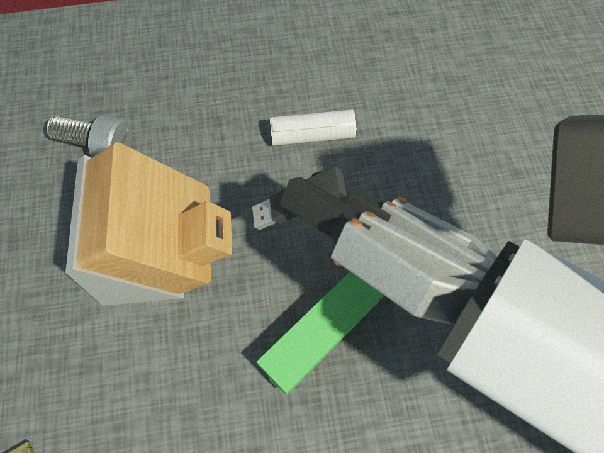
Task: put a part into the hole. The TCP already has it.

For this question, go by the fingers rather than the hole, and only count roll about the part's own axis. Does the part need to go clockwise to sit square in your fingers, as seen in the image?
No

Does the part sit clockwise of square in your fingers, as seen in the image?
Yes

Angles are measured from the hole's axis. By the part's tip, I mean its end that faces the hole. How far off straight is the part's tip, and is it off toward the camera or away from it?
3°, toward the camera

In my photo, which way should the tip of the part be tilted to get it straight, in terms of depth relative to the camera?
Away from the camera

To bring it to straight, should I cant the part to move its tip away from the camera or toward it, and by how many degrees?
Tip away from the camera, 3°

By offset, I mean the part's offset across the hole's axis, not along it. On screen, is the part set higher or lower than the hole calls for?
lower

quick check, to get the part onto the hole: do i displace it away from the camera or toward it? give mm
away from the camera, 2 mm

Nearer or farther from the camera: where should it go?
farther
